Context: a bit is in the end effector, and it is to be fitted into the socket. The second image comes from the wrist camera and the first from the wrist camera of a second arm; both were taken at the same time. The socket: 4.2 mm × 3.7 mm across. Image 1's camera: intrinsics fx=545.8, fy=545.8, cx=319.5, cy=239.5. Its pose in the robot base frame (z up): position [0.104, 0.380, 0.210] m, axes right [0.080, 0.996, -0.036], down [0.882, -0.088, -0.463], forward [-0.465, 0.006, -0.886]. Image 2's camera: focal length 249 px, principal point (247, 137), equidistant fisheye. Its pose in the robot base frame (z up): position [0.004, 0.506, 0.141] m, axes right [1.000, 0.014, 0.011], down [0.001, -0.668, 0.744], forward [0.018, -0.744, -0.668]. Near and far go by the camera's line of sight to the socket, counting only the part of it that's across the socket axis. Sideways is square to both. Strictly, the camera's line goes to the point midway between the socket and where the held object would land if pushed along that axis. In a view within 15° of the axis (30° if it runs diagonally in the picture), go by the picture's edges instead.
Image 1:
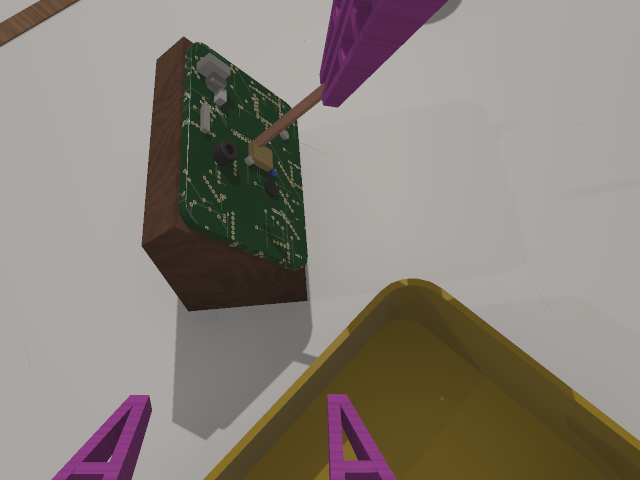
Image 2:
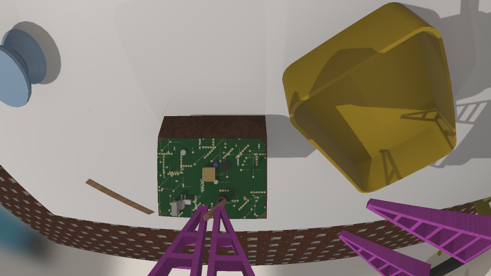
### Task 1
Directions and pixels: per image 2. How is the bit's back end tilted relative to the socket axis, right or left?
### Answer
left
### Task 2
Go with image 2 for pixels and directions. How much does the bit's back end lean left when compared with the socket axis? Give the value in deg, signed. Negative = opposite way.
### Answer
8
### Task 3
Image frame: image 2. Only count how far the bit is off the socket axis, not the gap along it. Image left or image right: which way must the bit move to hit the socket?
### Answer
Image left
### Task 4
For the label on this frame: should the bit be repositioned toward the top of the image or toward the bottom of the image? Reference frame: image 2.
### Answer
Bottom
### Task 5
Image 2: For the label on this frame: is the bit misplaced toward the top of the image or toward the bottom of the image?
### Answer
Top
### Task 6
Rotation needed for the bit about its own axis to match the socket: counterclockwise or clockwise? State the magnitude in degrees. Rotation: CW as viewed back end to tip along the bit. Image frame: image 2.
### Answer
Hard to tell from this view: probably between 41° clockwise and 13° clockwise. I'd look again from closer, or from another side.
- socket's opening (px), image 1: (230, 149)
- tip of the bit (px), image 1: (258, 143)
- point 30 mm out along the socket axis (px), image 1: (297, 106)
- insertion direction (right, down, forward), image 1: [-0.77, 0.35, 0.54]
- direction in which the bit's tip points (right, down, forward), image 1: [-0.74, 0.47, 0.47]
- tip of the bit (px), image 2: (224, 201)
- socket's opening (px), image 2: (221, 201)
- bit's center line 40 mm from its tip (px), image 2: (207, 216)
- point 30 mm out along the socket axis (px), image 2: (217, 211)
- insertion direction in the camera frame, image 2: [-0.02, 0.07, 1.00]
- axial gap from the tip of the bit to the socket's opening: 11.0 mm
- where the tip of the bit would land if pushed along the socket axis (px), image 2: (225, 198)
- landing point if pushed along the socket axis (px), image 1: (234, 158)
